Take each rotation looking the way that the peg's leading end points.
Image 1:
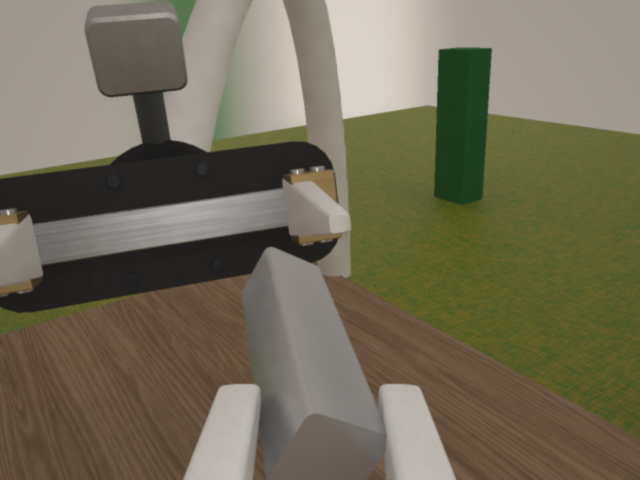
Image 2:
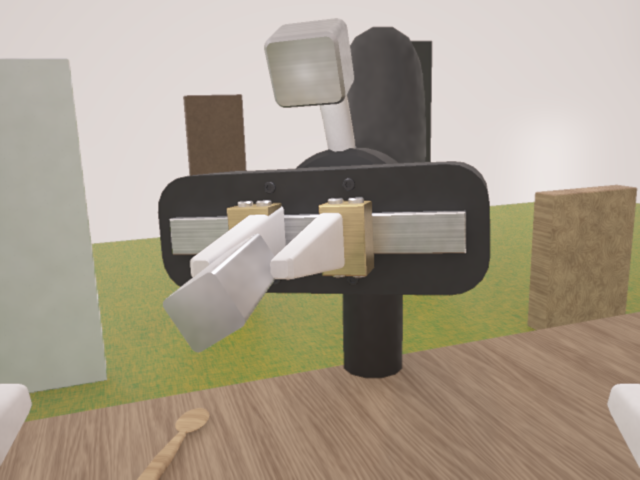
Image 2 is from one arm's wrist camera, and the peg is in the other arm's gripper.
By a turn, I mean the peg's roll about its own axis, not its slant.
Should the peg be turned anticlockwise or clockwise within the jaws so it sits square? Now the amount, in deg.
29 deg anticlockwise
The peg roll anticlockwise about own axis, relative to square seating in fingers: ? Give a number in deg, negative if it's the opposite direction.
-29
